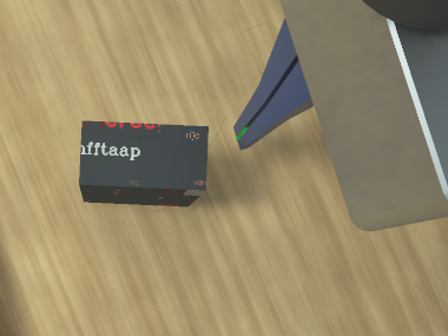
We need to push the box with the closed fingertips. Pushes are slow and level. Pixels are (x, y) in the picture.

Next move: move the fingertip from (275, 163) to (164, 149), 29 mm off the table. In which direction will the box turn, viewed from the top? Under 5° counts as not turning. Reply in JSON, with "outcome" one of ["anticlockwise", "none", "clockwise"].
{"outcome": "anticlockwise"}
